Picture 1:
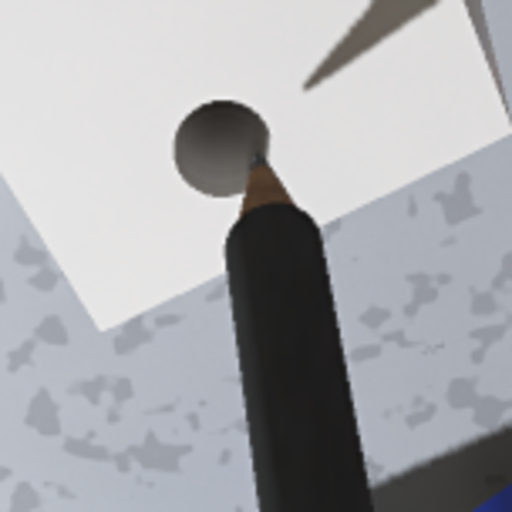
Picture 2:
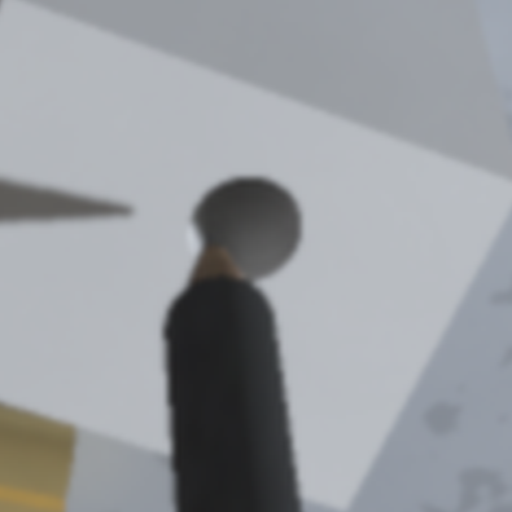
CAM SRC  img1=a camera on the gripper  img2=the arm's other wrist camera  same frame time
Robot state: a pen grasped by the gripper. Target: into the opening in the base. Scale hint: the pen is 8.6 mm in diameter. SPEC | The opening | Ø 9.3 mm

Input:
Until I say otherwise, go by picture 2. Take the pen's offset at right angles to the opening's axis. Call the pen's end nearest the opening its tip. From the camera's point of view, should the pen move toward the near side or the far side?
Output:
Toward the far side.

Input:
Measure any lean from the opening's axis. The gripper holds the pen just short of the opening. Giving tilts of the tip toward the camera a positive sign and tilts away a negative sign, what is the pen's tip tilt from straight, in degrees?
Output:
-4°

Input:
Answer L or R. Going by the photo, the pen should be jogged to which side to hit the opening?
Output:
R

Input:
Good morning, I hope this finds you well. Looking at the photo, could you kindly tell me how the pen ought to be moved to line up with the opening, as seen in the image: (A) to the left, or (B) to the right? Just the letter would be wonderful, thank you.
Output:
B
